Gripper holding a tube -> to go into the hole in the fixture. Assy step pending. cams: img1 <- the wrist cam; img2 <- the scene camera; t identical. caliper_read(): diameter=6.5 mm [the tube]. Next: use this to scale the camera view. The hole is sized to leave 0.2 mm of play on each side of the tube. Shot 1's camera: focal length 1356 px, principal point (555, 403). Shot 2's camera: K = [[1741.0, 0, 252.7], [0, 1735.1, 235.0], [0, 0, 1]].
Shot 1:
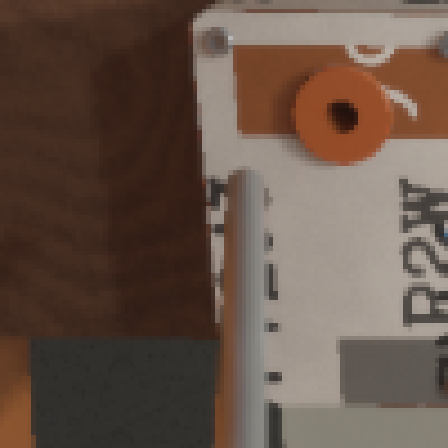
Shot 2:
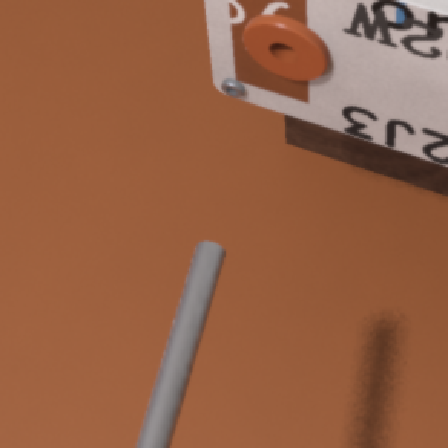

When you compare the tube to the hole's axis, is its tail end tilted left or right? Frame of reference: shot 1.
Right
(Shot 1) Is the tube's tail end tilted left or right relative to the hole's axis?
Right
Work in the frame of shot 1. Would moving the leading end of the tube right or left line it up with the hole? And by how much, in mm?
Right, 10 mm
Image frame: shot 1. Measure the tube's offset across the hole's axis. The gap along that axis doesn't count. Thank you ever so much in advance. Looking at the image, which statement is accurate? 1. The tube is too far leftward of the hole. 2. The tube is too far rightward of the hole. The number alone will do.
1
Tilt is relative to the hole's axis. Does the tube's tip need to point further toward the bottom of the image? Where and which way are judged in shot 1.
Yes
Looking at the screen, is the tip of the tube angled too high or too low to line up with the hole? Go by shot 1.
Too high
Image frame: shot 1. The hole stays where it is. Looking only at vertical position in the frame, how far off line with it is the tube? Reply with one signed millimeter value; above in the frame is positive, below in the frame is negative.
-1 mm
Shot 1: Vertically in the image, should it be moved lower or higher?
Higher
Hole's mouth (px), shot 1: (341, 117)
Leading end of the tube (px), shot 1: (246, 186)
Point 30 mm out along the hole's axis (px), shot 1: (319, 154)
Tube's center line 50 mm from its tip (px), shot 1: (242, 345)
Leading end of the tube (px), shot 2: (210, 250)
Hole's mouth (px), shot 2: (283, 53)
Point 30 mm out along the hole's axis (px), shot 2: (229, 164)
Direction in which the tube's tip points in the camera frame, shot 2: [0.21, -0.77, 0.60]
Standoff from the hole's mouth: 45 mm
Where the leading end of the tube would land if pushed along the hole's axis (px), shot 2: (292, 81)
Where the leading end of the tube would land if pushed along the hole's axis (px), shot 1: (290, 124)
